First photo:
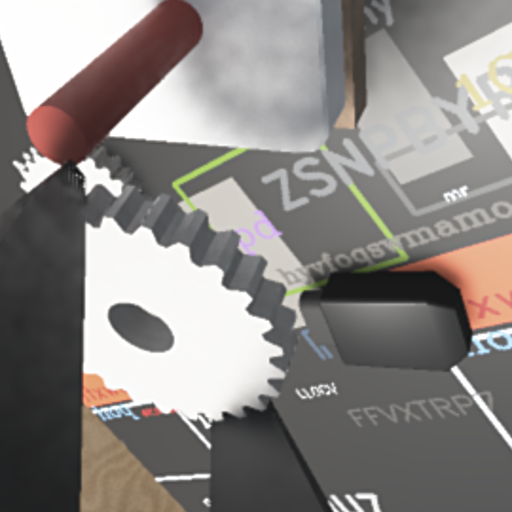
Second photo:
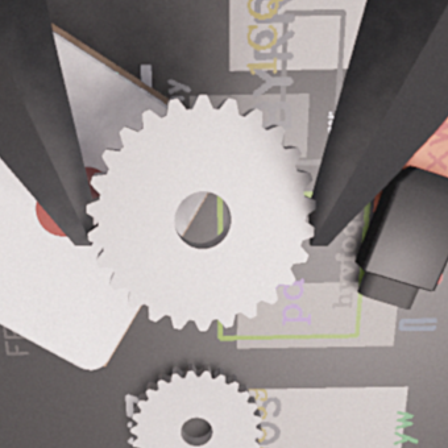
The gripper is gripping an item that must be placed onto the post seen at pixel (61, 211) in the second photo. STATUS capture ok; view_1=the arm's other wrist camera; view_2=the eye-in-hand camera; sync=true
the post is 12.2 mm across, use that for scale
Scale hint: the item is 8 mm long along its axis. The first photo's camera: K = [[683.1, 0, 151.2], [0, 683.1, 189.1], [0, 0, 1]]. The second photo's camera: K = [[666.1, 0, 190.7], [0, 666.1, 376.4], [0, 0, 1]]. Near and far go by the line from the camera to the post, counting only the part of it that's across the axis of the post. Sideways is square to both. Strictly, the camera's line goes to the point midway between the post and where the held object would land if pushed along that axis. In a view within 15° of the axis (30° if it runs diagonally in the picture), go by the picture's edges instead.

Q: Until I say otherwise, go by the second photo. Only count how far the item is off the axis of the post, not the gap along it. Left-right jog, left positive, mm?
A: 32.7 mm

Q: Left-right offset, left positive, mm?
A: -32.7 mm

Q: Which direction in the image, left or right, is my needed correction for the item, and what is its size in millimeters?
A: Left, 32.7 mm

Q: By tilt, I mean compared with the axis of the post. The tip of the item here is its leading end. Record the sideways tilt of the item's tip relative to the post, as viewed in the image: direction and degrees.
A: Left, 4°

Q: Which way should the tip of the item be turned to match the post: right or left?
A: Right
